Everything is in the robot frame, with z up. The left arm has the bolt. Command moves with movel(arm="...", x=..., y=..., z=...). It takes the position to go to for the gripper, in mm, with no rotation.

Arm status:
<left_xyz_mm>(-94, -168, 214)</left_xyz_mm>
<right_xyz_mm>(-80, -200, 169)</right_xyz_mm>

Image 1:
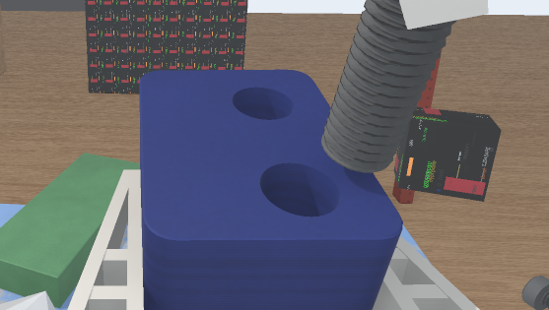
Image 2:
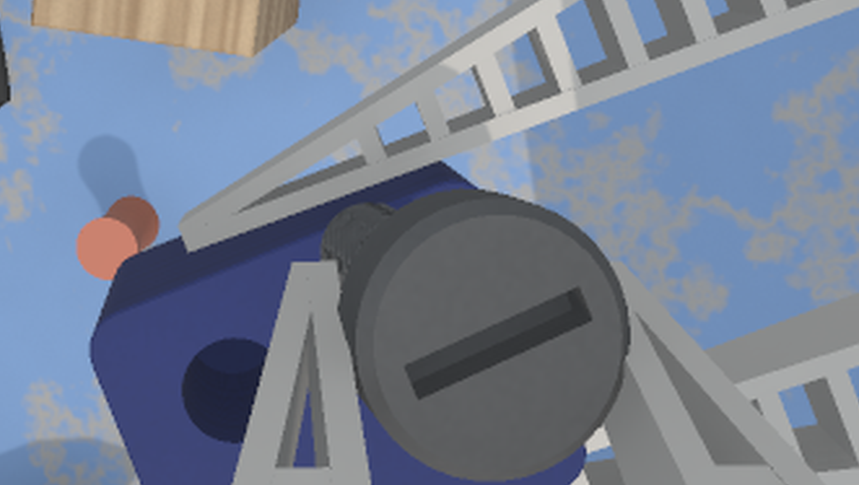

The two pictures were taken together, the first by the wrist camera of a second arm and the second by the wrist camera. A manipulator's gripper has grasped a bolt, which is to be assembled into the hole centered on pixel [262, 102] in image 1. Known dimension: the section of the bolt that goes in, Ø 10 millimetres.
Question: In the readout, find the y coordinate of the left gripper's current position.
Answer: -168
